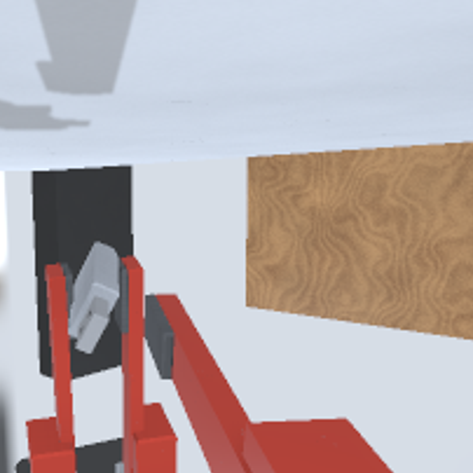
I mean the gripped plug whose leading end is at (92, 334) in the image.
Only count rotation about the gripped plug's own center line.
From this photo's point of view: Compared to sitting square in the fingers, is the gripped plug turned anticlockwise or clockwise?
Clockwise
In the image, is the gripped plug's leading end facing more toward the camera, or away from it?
Toward
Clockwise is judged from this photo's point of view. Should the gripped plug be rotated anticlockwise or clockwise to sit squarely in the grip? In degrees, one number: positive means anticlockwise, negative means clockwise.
+27.3
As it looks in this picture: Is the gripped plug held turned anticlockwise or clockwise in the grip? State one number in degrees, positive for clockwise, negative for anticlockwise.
+27.3
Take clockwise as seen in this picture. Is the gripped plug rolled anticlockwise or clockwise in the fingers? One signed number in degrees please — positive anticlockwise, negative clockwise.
-27.3
